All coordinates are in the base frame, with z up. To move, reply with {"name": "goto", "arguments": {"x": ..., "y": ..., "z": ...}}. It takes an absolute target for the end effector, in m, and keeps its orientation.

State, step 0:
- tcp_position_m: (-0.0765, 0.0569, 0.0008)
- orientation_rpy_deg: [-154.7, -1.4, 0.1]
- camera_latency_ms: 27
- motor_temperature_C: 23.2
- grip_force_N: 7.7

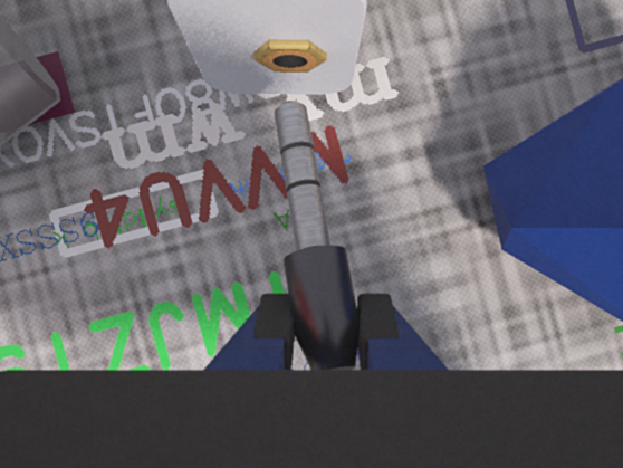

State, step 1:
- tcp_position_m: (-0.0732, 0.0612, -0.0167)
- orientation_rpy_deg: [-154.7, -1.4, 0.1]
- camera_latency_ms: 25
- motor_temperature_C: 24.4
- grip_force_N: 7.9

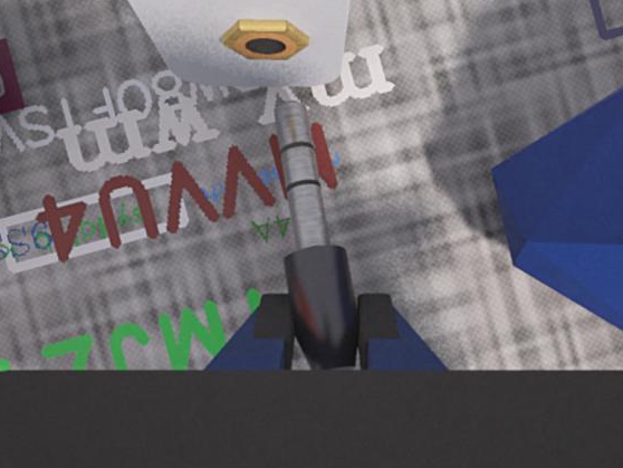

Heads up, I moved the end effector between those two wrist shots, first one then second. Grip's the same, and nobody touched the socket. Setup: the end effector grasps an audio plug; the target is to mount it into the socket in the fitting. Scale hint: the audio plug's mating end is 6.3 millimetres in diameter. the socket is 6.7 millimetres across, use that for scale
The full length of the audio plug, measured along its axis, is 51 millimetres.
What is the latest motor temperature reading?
24.4 C
